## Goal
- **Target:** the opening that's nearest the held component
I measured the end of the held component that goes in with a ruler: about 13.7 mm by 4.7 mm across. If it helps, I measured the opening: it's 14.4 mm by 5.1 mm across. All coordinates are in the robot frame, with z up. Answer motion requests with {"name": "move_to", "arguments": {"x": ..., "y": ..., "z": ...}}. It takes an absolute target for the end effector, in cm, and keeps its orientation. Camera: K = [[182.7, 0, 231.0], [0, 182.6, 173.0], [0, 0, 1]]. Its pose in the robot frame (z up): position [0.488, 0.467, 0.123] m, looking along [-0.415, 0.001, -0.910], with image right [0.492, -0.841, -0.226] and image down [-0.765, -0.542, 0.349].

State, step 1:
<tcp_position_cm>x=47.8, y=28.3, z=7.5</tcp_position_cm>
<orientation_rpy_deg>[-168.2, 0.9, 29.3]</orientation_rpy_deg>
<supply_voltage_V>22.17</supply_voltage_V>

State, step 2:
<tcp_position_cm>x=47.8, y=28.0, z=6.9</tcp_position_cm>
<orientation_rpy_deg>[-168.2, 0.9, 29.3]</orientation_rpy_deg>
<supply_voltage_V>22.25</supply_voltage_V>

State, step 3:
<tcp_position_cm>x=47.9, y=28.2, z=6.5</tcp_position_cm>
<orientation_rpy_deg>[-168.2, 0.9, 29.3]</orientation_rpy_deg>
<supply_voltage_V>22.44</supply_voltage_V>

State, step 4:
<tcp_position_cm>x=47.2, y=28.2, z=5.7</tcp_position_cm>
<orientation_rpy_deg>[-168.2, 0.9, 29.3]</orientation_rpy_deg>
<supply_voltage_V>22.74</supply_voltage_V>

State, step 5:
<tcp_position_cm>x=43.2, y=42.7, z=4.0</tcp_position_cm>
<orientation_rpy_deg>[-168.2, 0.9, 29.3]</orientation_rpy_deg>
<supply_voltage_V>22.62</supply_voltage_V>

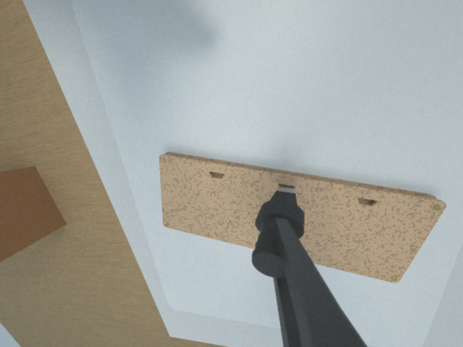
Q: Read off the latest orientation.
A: [-168.2, 0.9, 29.3]
